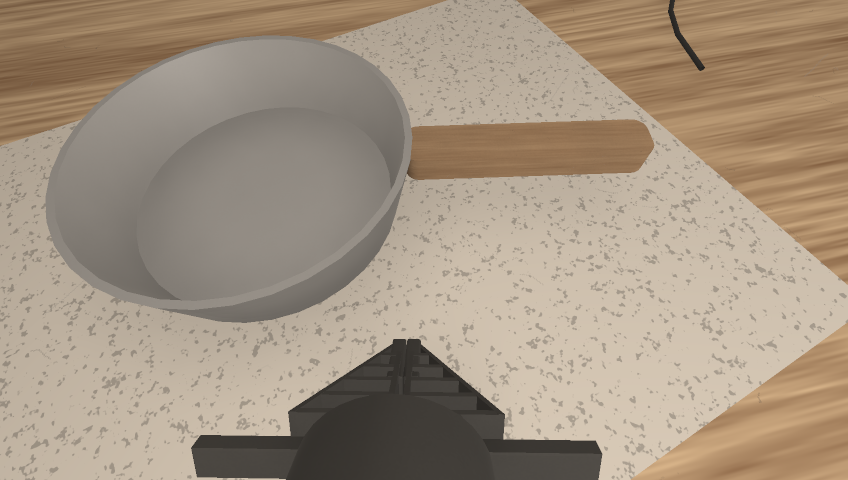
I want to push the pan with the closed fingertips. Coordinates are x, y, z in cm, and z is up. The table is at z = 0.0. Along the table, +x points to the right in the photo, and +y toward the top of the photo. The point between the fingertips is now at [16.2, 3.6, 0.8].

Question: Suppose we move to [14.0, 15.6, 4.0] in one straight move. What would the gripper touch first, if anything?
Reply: The pan

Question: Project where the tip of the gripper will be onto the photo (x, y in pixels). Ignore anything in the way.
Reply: [366, 102]
